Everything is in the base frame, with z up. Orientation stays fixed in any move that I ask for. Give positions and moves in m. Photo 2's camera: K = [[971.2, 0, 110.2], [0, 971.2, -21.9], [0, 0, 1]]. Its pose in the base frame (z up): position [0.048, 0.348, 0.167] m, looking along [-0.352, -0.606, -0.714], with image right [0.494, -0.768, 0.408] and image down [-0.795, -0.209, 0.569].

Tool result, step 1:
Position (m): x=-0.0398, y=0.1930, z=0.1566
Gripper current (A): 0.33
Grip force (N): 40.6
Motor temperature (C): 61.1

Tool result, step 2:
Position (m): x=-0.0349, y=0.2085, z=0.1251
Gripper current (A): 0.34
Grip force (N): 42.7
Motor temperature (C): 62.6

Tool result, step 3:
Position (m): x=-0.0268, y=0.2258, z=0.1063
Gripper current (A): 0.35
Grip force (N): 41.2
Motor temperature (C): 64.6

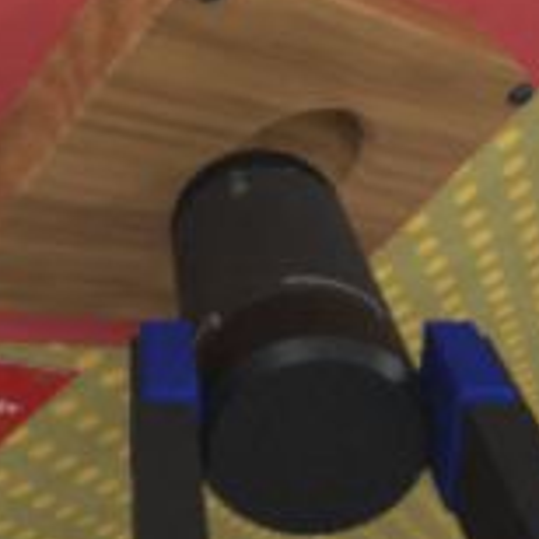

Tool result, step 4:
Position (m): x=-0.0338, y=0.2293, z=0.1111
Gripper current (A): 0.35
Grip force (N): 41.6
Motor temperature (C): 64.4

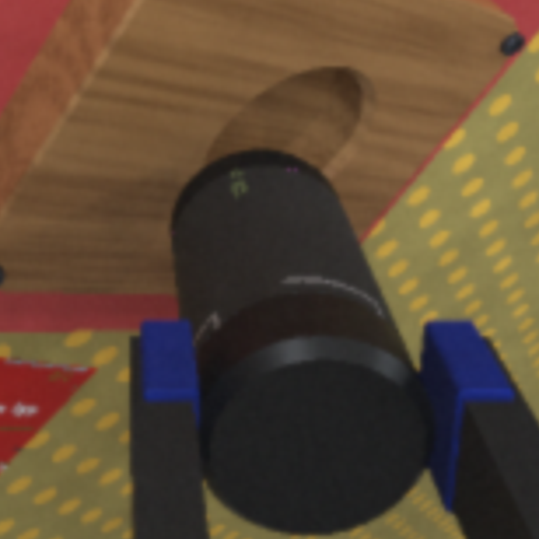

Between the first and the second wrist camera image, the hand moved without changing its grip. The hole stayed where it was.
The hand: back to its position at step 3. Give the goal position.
x=-0.0268, y=0.2258, z=0.1063
